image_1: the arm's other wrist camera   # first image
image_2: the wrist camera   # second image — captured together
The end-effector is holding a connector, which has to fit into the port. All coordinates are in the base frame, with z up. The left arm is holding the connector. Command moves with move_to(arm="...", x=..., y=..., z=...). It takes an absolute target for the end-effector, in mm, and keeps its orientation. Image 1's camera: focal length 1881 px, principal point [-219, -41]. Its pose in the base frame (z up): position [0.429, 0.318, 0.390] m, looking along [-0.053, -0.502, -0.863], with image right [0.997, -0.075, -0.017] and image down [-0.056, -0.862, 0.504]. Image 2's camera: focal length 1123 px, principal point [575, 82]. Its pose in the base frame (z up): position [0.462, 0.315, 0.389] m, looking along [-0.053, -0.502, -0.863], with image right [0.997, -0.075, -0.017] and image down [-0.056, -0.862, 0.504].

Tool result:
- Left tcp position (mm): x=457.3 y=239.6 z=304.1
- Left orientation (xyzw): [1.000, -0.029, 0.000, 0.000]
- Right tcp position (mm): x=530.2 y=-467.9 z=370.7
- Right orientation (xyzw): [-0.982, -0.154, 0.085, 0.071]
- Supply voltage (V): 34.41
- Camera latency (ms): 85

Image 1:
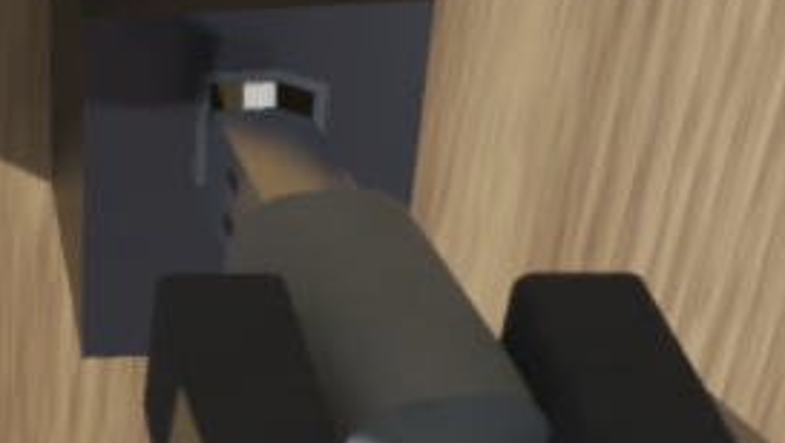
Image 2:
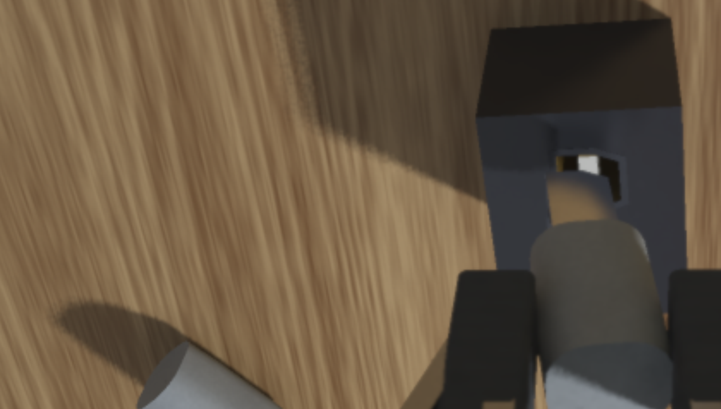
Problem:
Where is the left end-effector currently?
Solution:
x=457.3 y=239.6 z=304.1
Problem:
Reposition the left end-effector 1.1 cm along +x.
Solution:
move_to(arm="left", x=468.3, y=239.6, z=304.1)
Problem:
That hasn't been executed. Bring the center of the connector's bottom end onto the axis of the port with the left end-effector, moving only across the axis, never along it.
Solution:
move_to(arm="left", x=458.6, y=238.3, z=304.1)
